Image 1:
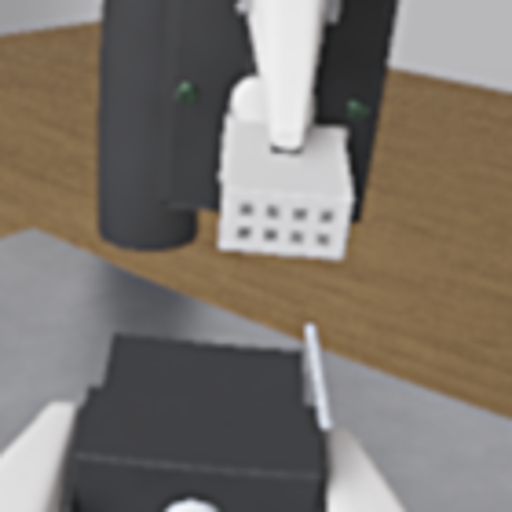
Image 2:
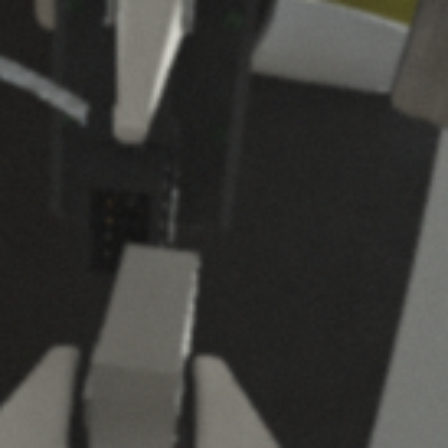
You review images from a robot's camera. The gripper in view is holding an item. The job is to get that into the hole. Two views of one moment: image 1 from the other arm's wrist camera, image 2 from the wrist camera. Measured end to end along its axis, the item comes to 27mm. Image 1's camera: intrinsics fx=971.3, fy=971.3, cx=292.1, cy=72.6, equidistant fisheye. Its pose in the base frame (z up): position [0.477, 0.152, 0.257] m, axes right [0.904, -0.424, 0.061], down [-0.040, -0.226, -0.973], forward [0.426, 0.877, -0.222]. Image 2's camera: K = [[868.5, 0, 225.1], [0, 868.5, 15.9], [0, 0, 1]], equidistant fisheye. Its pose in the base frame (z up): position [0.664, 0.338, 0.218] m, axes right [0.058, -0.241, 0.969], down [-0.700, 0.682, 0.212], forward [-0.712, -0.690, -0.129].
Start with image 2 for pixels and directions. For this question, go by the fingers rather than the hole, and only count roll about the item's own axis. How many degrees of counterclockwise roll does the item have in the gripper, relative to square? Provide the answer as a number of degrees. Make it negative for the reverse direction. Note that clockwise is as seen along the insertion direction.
0.0
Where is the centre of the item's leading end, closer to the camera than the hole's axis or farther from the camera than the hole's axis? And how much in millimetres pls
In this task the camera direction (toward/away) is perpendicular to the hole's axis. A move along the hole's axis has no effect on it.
10.9 mm closer
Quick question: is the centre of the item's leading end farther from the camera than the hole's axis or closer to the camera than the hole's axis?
Closer
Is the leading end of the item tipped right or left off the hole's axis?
Right
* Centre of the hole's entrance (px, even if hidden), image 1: (204, 386)
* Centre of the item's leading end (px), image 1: (285, 225)
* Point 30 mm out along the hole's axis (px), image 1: (215, 261)
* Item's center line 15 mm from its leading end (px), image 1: (283, 182)
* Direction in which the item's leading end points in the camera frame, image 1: [0.02, 0.35, -0.94]
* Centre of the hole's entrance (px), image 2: (118, 234)
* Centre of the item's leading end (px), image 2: (158, 296)
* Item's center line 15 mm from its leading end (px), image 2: (145, 362)
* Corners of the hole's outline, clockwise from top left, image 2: (90, 187), (151, 194), (145, 277), (88, 271)
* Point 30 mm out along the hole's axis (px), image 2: (100, 342)
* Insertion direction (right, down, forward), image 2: [0.00, -0.38, 0.92]
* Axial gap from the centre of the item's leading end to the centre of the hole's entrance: 28.9 mm
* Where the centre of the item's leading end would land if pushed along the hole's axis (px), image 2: (168, 194)
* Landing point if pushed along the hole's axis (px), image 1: (287, 344)
